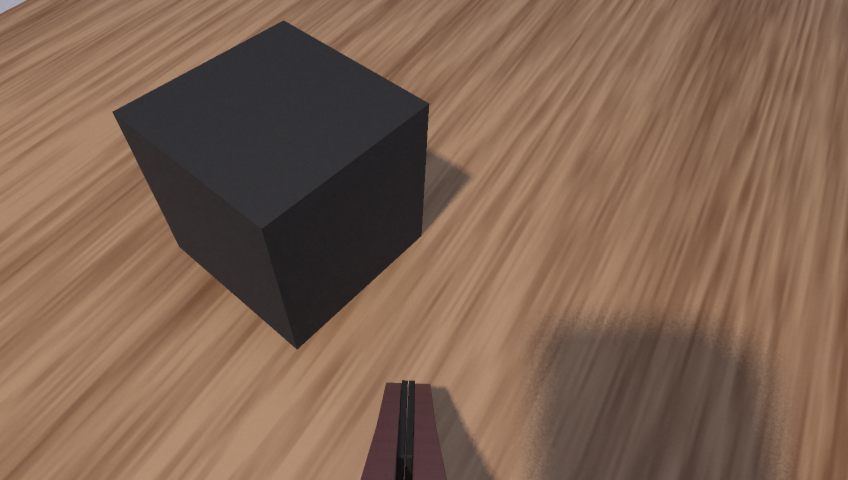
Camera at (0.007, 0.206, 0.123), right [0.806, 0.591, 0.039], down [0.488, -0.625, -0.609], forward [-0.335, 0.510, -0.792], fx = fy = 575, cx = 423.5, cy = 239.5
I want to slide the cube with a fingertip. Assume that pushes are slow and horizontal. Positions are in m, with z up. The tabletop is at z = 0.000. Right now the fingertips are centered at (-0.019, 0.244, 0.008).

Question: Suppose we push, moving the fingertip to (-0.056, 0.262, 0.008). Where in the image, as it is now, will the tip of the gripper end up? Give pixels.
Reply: (331, 257)

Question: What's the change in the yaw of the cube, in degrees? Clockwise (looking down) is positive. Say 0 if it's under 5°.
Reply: 0
